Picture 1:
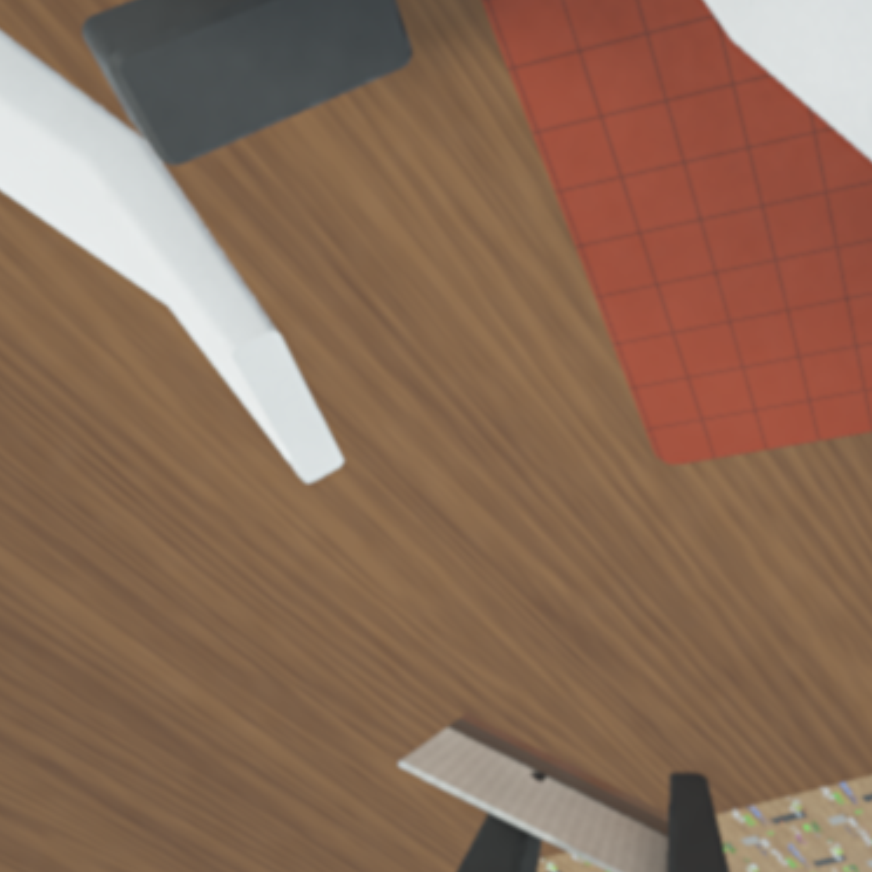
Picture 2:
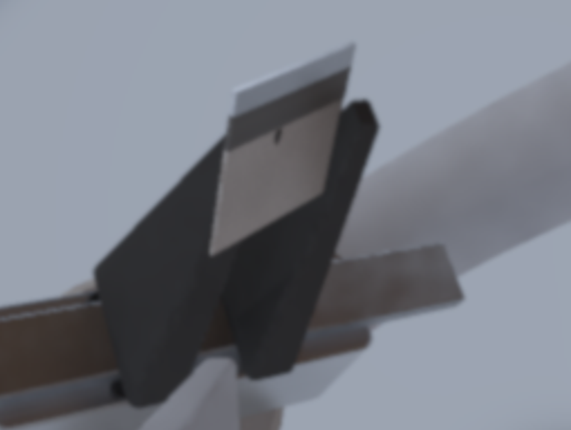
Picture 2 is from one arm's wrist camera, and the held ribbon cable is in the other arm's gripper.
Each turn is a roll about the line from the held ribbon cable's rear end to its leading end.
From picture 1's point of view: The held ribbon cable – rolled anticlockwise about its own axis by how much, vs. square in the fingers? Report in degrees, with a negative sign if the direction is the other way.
-26
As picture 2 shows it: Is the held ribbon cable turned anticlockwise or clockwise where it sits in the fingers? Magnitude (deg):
Anticlockwise, 26 degrees
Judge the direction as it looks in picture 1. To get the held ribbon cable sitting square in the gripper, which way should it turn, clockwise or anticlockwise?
Anticlockwise
